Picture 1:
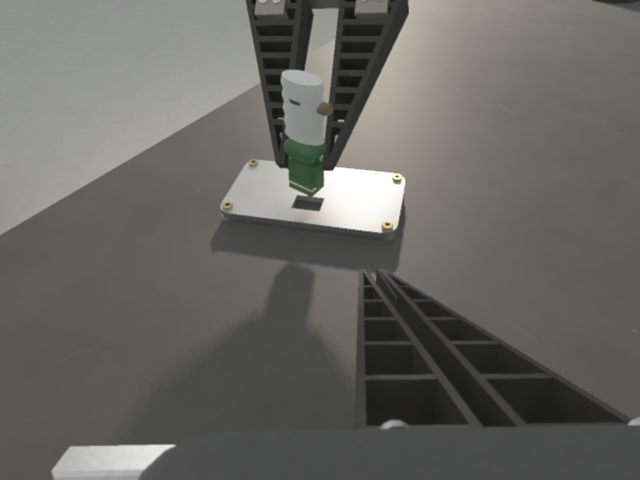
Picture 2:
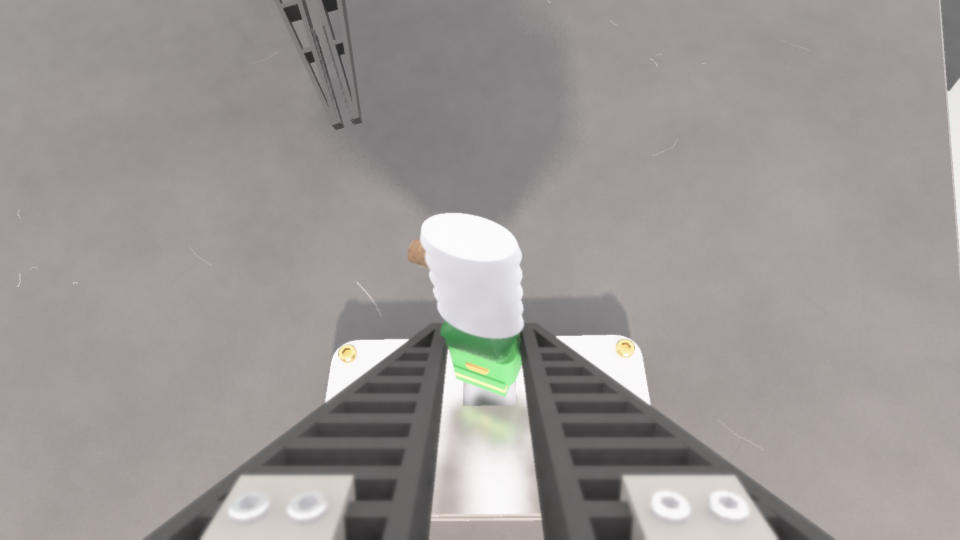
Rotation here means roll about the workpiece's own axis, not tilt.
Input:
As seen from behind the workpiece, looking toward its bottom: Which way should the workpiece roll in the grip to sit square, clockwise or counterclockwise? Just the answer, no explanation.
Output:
counterclockwise

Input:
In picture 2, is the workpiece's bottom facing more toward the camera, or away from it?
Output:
away
